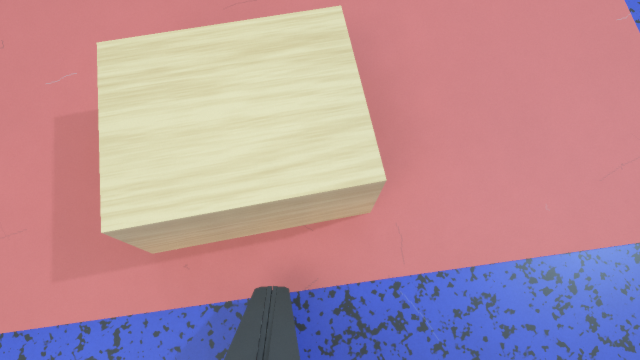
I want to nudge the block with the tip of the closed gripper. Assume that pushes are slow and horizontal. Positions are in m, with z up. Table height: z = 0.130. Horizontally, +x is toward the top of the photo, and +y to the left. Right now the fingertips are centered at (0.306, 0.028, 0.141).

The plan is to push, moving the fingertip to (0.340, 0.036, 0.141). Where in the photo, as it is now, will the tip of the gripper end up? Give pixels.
(251, 173)

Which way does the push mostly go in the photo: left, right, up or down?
up

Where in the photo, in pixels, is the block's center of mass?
(243, 133)

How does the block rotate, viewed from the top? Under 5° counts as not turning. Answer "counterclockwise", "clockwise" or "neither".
neither
